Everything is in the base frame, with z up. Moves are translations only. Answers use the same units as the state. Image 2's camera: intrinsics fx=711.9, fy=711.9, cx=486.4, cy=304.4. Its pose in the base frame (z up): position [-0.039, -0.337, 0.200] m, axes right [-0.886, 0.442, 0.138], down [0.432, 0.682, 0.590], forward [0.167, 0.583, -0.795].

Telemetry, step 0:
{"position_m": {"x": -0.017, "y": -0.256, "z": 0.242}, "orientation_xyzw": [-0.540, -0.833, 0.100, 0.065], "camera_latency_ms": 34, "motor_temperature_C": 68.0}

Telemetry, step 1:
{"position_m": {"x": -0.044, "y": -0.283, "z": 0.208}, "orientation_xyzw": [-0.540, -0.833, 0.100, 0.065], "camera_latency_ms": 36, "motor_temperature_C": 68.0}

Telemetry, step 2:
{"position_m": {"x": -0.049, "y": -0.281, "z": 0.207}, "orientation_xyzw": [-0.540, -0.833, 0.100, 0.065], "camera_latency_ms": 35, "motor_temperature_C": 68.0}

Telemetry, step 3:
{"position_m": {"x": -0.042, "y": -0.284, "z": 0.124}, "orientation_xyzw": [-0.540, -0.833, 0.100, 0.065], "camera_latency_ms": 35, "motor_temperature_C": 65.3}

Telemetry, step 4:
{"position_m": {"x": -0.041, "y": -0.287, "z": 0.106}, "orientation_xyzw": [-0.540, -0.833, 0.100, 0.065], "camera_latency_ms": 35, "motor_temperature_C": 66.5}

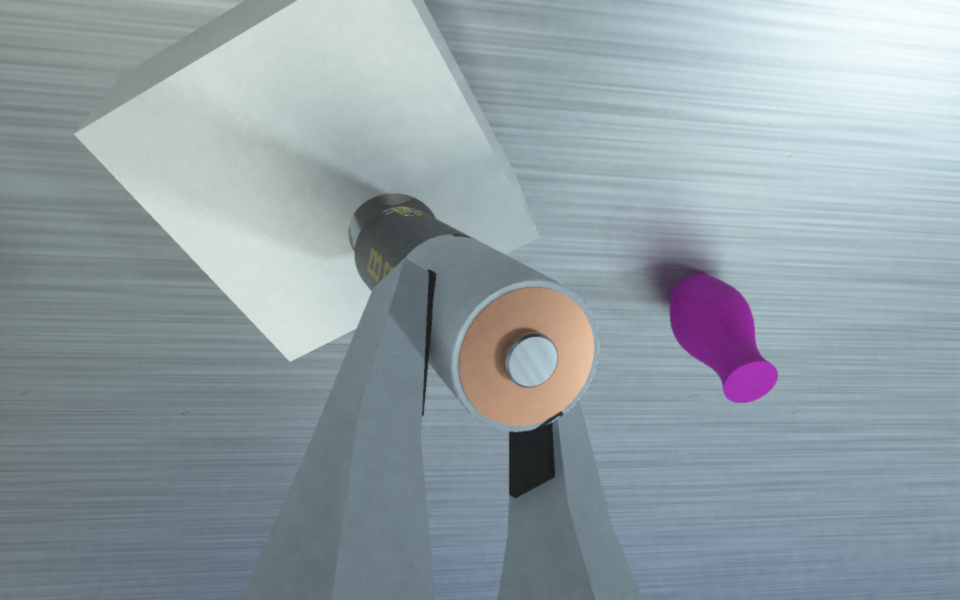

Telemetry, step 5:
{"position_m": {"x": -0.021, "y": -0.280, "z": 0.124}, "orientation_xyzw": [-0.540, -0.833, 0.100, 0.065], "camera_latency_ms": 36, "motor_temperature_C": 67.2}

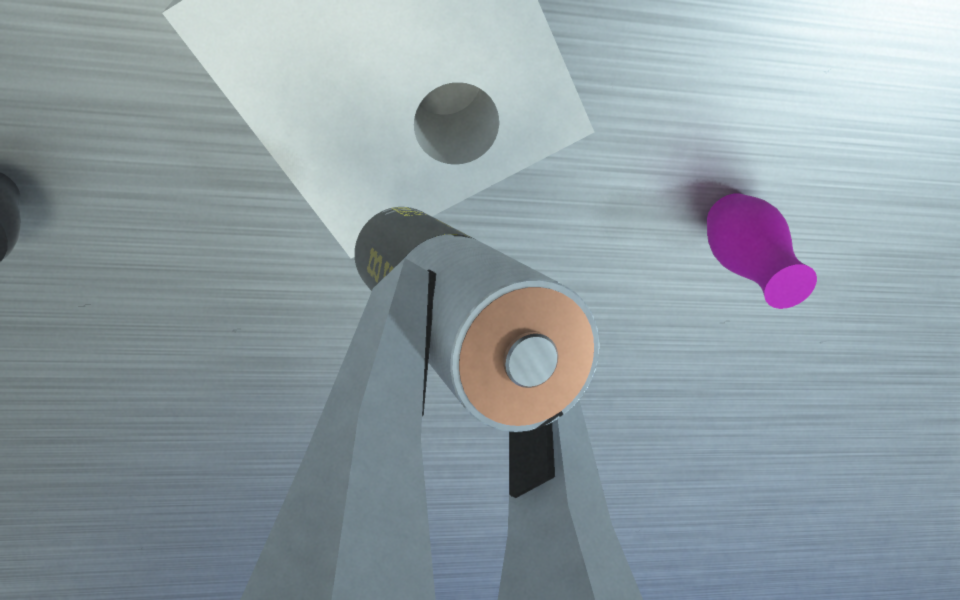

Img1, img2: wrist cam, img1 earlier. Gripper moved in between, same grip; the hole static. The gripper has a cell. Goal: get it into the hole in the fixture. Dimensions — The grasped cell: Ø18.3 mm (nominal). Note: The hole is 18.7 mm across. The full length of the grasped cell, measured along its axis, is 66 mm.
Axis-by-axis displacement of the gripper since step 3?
{"x": 0.021, "y": 0.004, "z": 0.000}

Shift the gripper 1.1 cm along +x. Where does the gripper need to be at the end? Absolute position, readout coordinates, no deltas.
{"x": -0.010, "y": -0.280, "z": 0.124}
